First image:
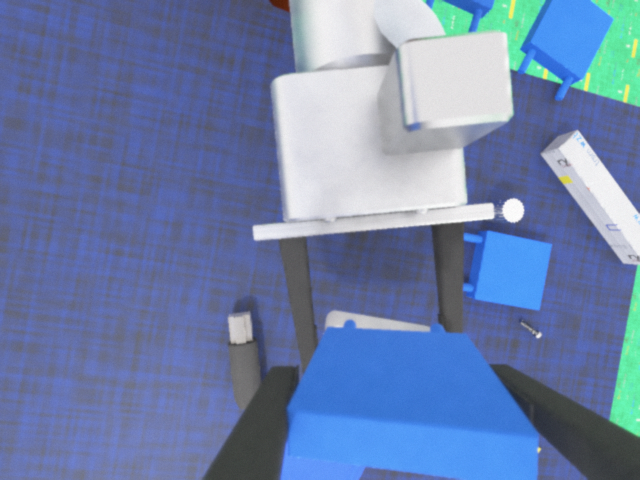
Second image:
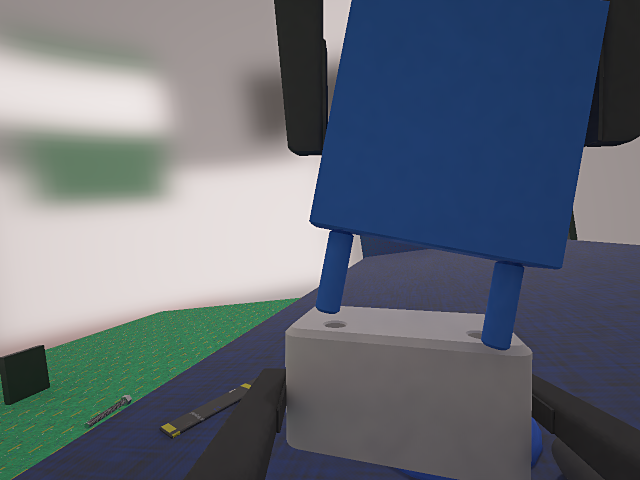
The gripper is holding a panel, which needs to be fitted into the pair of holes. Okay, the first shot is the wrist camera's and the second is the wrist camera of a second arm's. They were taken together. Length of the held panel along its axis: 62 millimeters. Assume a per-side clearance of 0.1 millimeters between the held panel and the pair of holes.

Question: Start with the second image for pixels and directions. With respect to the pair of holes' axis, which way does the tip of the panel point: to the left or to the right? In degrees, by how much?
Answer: Left, 10 deg
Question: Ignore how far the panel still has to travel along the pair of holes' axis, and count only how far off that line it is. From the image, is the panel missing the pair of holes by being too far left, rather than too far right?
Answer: No
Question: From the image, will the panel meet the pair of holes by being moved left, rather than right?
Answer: Yes
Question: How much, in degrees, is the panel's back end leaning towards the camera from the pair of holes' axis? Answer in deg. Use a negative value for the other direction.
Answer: -5
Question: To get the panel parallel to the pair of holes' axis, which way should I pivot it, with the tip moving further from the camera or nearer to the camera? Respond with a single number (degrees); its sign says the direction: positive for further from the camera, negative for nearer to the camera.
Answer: 5
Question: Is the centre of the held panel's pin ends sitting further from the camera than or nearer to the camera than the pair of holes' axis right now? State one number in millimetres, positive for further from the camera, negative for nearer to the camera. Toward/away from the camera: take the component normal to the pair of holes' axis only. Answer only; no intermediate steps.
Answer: -11
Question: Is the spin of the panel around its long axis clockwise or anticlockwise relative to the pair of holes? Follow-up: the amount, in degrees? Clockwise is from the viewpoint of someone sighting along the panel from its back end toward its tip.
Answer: Anticlockwise, 10 deg
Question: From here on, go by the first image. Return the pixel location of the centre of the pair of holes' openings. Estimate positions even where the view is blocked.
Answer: (388, 353)
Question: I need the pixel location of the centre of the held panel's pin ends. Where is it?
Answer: (392, 327)
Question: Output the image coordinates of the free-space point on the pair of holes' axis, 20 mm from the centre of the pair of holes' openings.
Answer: (401, 376)
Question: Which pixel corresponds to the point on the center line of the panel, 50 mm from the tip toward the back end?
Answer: (399, 406)
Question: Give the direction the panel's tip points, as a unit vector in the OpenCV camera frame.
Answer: [0.19, -0.07, 0.98]
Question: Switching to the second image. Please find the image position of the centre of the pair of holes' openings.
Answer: (403, 329)
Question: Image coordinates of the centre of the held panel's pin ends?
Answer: (408, 328)
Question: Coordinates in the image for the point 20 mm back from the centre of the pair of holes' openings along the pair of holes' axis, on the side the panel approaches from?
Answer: (403, 239)
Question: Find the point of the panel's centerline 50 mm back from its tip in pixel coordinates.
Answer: (457, 68)
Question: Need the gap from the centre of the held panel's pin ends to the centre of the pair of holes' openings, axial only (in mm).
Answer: 3 mm
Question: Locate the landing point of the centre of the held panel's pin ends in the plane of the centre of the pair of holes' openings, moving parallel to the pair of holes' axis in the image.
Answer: (408, 347)
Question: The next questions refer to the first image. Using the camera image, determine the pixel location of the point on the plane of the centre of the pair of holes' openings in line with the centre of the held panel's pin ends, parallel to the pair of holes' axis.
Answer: (390, 324)
